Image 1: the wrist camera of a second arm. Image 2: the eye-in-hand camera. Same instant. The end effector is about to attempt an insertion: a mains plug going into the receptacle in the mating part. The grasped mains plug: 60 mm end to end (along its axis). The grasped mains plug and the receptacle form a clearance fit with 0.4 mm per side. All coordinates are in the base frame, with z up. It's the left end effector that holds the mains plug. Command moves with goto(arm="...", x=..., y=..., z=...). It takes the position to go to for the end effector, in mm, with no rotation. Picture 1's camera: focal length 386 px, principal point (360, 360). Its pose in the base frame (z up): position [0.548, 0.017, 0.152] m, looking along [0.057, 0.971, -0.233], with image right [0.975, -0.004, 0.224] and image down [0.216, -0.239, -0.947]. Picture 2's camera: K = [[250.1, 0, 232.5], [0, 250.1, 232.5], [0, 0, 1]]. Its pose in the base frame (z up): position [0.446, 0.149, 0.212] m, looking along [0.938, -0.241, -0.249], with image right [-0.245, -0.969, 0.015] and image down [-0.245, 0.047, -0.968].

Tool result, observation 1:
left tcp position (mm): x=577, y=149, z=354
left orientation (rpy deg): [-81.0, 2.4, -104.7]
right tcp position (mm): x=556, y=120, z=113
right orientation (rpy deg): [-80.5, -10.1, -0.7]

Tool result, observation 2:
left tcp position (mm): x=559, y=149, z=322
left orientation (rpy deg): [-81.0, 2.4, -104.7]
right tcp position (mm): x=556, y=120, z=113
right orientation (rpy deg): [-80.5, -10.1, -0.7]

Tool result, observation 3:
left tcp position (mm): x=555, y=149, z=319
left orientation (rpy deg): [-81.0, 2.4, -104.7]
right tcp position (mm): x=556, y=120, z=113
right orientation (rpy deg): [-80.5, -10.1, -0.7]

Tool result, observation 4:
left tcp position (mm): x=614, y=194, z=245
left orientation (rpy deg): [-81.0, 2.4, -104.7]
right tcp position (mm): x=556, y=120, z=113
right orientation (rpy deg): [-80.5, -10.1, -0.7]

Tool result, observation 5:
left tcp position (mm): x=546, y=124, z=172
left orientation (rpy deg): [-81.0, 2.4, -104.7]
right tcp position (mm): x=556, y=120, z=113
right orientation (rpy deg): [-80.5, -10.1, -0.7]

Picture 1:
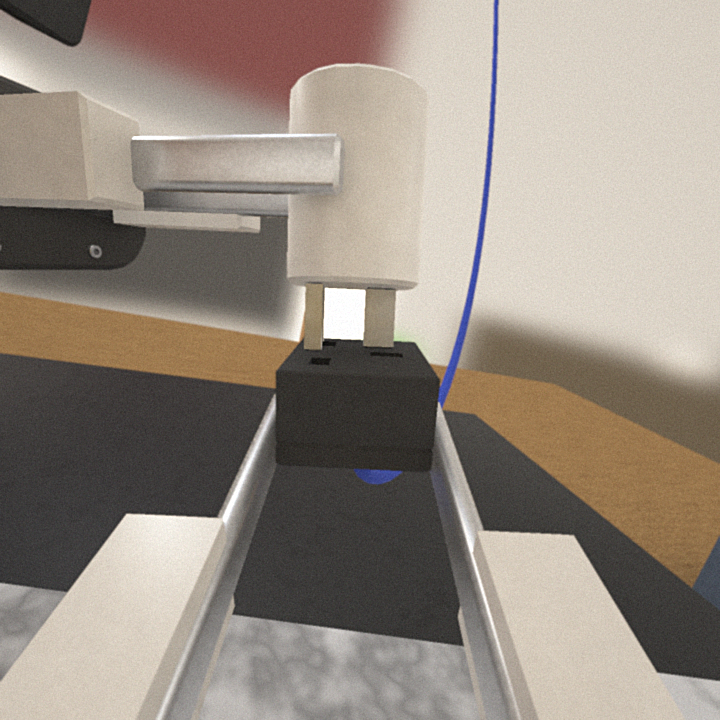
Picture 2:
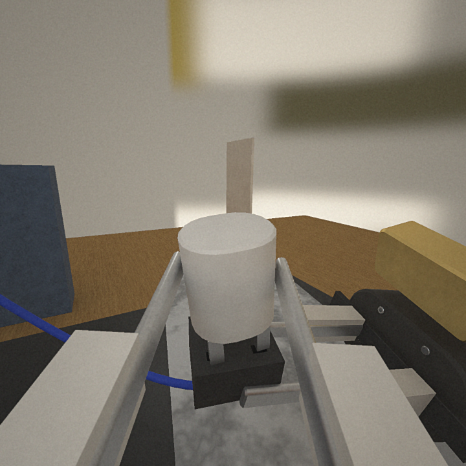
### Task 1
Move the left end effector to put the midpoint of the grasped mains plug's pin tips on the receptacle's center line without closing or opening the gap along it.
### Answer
goto(arm="left", x=548, y=124, z=172)

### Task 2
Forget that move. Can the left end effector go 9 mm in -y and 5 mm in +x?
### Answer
goto(arm="left", x=551, y=115, z=172)
